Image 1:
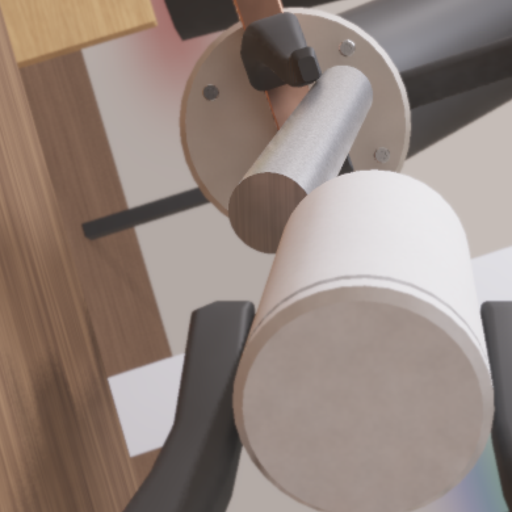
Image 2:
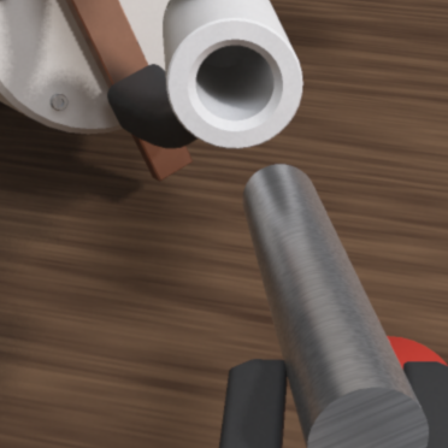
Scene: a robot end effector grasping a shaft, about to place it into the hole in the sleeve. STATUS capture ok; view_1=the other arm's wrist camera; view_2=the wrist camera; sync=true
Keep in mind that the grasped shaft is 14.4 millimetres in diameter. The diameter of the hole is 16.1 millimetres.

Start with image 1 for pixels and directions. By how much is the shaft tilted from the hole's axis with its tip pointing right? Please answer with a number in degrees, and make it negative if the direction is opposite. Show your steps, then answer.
Tip at (270, 213)
50 mm back along its center line: (319, 133)
If it were straight, that would be at (299, 139)
The difference has a component of 18.5 px right
At about 4.77 px/mm, that's 18.5 / 4.77 = 3.9 mm
Its back end leans asin(3.9 / 50) = 4° that way, so its tip points left
=> -4
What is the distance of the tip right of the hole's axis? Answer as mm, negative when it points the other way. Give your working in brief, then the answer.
Tip at (270, 213), hole at (373, 260)
Gap along the axis ≈ 20.6 mm
Pushed straight in, it lands at (253, 257)
Its miss has a component of 117.7 px left
Scale that way ≈ 6.86 px/mm
Offset = 117.7 / 6.86 = 17.2 mm
=> -17.2
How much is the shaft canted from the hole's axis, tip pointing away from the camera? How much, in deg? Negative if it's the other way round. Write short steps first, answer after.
Tip at (270, 213)
50 mm back along its center line: (319, 133)
If it were straight, that would be at (299, 139)
The difference has a component of 11.2 px toward the camera
At about 4.61 px/mm, that's 11.2 / 4.61 = 2.4 mm
Its back end leans asin(2.4 / 50) = 3° that way, so its tip points away from the camera
=> 3
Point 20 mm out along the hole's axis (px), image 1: (377, 217)
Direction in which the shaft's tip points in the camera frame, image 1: [-0.12, 0.33, -0.94]
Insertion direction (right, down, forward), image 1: [-0.03, 0.31, -0.95]
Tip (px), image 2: (279, 199)
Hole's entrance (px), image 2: (235, 86)
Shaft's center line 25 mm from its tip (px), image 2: (297, 247)
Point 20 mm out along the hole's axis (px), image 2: (245, 119)
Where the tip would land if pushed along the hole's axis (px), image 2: (267, 159)
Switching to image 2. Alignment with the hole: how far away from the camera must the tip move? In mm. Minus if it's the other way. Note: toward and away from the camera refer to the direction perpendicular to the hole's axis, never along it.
-17.4
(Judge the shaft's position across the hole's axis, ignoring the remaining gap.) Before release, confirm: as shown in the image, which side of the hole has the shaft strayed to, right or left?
Right
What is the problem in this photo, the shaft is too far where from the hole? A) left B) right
B
